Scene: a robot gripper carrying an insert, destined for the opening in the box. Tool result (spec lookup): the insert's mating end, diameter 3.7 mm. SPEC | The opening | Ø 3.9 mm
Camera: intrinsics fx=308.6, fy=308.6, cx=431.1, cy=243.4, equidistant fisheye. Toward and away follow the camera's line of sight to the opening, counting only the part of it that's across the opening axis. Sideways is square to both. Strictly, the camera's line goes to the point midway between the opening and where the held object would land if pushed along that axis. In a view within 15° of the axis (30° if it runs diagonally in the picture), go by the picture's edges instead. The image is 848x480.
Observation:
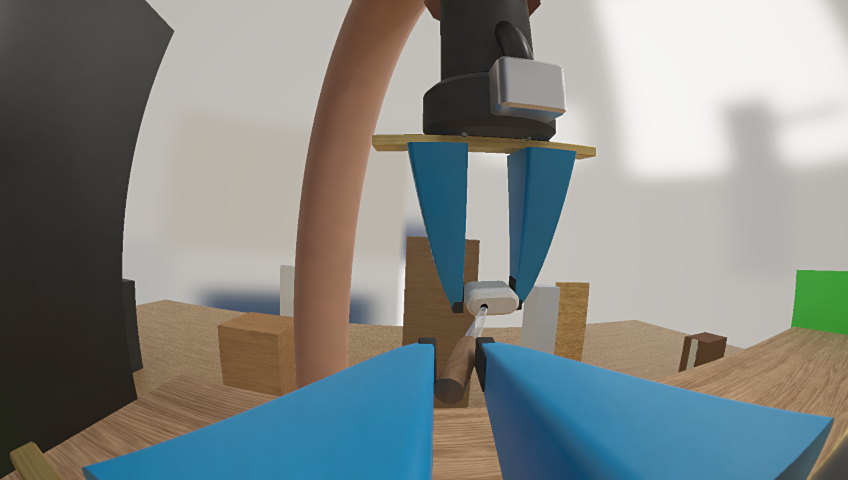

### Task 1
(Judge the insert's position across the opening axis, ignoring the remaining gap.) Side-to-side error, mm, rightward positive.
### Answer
-0.9 mm
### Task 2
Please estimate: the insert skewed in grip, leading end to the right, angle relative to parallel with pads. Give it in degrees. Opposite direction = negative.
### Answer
15.3
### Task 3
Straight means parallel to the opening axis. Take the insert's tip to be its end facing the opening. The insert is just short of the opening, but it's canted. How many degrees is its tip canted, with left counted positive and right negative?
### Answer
-13.7°
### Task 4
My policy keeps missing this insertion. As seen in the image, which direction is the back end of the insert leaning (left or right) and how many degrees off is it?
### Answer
Left, 13.7 degrees
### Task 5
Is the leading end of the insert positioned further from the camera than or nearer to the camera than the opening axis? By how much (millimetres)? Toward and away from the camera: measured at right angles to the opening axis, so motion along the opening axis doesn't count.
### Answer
further, 0.4 mm
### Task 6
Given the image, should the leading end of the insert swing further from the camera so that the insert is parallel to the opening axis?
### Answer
no
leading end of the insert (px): (483, 310)
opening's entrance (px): (484, 307)
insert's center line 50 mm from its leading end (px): (467, 348)
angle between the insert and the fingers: 15.8°
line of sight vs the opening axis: 26.9°
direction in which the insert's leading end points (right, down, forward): [0.28, -0.08, 0.96]
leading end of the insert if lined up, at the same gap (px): (485, 308)
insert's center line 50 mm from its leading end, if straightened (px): (512, 362)
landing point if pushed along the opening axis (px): (482, 308)
